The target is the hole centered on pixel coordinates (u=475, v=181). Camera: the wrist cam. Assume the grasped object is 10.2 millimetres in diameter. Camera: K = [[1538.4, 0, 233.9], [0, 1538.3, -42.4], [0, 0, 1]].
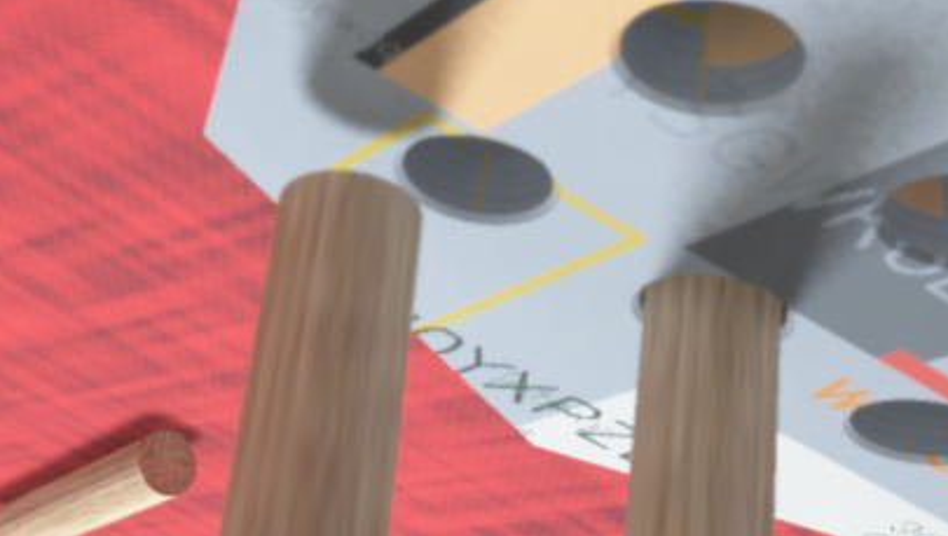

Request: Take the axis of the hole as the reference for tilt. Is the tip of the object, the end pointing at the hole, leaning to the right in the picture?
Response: No

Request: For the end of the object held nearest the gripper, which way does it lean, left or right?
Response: right

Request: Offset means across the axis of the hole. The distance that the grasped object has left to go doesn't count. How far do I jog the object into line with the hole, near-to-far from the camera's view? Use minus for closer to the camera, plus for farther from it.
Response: +3.2 mm

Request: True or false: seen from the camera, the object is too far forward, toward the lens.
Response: True

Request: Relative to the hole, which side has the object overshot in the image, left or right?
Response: Left

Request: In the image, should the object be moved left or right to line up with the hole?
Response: Right

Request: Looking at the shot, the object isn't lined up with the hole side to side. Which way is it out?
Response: Left

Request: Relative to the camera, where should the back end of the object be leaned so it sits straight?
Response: Away from the camera

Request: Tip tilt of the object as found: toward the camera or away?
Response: As found, the tip is tilted 3° away from the camera.

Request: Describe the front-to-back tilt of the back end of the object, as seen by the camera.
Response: Leaning toward the camera
